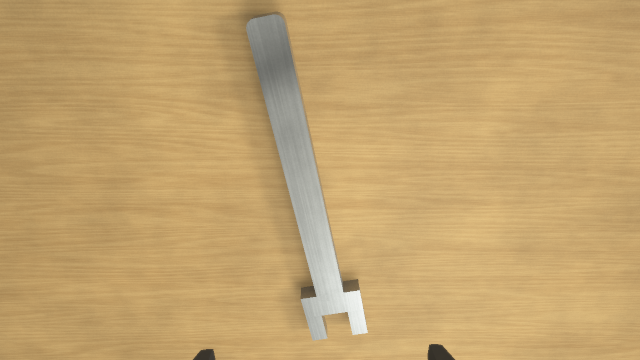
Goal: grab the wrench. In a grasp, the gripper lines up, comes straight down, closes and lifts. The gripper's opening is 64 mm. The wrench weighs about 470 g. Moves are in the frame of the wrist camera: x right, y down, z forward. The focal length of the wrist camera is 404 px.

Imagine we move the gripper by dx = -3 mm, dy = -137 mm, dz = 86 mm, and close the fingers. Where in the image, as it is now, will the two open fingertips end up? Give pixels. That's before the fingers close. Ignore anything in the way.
[253, 15] and [378, 13]

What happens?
A finger hits the wrench on the way in.

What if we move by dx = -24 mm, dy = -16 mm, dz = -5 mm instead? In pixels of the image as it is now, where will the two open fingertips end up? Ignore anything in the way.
[126, 305] and [349, 301]

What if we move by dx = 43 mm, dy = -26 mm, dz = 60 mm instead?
[345, 239] and [487, 236]

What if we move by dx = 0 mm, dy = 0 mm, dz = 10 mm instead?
[222, 340] and [419, 336]

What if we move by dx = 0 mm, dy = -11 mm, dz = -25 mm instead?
[186, 354] and [456, 348]
